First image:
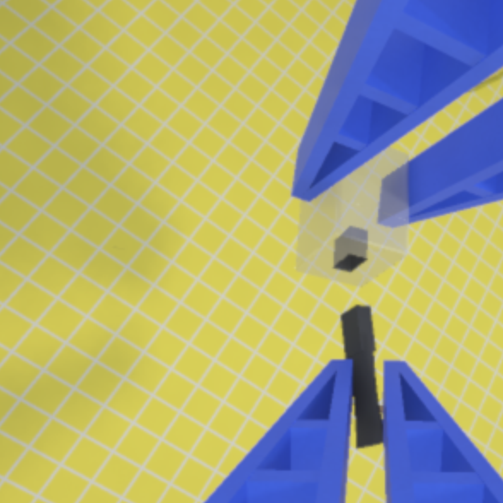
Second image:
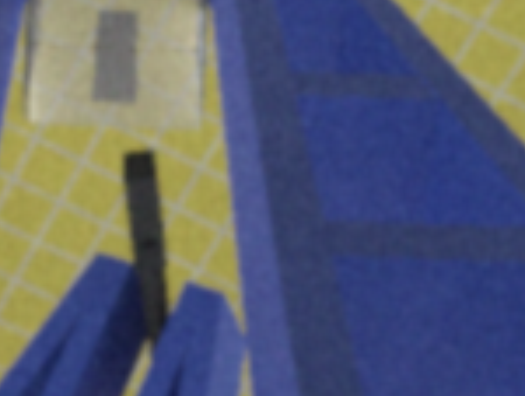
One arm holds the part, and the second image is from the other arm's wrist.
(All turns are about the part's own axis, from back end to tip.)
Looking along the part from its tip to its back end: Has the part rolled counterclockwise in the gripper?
yes
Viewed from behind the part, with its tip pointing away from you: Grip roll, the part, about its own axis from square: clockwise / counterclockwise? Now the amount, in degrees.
clockwise, 31°
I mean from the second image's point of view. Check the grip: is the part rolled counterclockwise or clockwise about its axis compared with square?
counterclockwise
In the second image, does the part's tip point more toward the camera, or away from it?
toward
